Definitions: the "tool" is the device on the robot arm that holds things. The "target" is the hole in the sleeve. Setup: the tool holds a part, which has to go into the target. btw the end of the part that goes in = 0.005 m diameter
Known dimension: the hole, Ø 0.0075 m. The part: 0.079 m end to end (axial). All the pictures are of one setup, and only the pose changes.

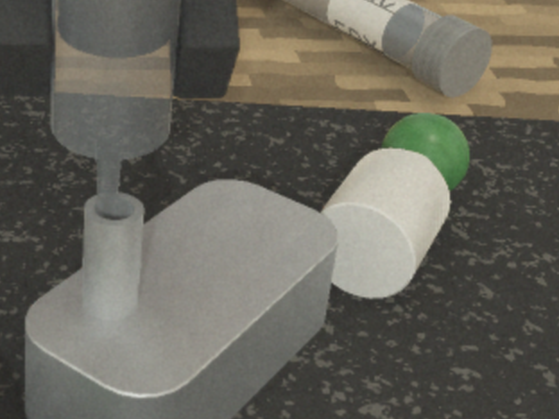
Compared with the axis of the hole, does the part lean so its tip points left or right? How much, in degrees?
0 degrees
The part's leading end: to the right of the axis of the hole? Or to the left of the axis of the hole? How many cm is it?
0.1 cm left
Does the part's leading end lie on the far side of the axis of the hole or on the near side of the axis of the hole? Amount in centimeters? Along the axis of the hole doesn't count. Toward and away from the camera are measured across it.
0.5 cm to the far side
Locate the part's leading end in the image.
(107, 191)
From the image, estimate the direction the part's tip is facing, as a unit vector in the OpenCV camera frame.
[-0.04, 0.82, 0.57]

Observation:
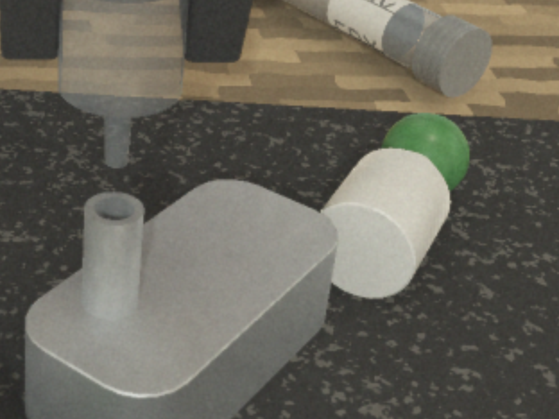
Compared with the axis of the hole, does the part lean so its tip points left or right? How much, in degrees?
0 degrees
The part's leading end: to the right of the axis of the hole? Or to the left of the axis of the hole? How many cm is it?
0.0 cm
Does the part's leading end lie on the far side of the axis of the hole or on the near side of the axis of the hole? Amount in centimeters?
0.0 cm
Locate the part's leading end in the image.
(116, 162)
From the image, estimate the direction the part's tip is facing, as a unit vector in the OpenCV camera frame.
[-0.04, 0.87, 0.50]

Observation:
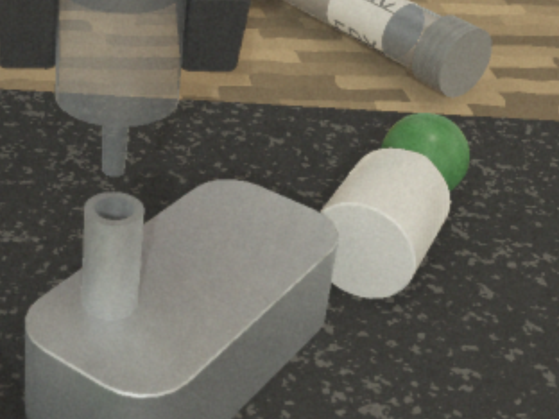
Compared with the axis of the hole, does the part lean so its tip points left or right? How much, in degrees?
0 degrees
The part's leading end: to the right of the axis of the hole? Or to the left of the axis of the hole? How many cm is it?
0.0 cm
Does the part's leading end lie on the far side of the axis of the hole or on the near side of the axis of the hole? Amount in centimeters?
0.0 cm
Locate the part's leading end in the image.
(113, 170)
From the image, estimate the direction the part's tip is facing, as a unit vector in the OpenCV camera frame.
[-0.04, 0.87, 0.50]

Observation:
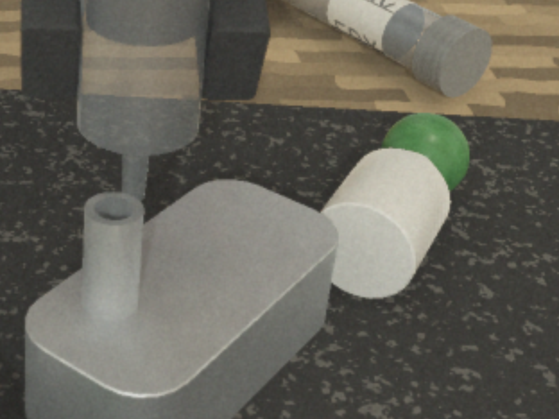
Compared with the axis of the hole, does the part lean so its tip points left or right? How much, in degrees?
0 degrees
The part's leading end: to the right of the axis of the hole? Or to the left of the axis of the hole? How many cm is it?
0.3 cm right
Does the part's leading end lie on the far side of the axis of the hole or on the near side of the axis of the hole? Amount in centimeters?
0.1 cm to the far side
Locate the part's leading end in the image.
(133, 196)
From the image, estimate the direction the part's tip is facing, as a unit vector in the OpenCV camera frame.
[-0.04, 0.87, 0.50]
